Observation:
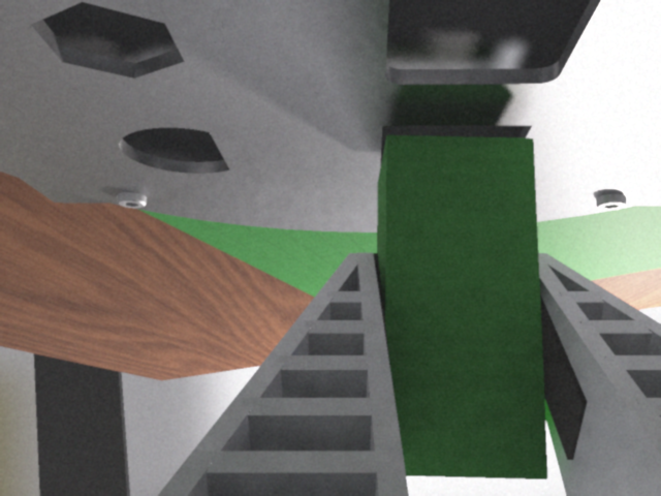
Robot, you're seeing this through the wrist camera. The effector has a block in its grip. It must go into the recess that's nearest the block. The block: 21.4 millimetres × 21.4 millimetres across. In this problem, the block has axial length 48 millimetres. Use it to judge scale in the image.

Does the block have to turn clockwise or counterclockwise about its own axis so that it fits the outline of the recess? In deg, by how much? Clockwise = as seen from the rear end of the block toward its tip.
Counterclockwise, 3°
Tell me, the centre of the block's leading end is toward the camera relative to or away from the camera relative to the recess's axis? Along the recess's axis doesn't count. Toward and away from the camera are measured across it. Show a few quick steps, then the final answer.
Tip at (448,161), recess at (449,152)
Gap along the axis ≈ 2.9 mm
Pushed straight in, it lands at (448,144)
Its miss has a component of 8.3 px toward the camera
Scale that way ≈ 2.22 px/mm
Offset = 8.3 / 2.22 = 3.7 mm
So: Toward
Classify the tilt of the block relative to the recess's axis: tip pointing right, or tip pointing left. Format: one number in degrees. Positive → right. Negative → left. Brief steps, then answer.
Tip at (448,161)
30 mm back along its center line: (451,349)
If it were straight, that would be at (452,349)
The difference has a component of 1.3 px left
At about 6.73 px/mm, that's 1.3 / 6.73 = 0.2 mm
Its rear end leans asin(0.2 / 30) = 0° that way
So: 0
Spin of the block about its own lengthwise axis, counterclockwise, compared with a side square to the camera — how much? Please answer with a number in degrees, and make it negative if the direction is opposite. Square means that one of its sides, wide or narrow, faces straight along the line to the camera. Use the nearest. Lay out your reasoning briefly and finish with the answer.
Across its tip, its midline runs from (381,159) to (515,162)
Square to the camera, that would run from (381,163) to (517,159)
So it's rolled about 9° clockwise
So: -9
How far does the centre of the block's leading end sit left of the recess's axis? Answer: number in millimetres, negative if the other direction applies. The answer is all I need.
0.1
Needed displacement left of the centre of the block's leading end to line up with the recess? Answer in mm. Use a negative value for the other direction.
-0.1
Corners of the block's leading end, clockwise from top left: (386,134), (533,137), (500,183), (377,181)
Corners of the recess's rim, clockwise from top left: (382,125), (532,125), (505,175), (380,174)
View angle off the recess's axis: 69°
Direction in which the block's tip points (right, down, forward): [0.02, -0.97, 0.23]
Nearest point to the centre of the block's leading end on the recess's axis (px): (449,169)
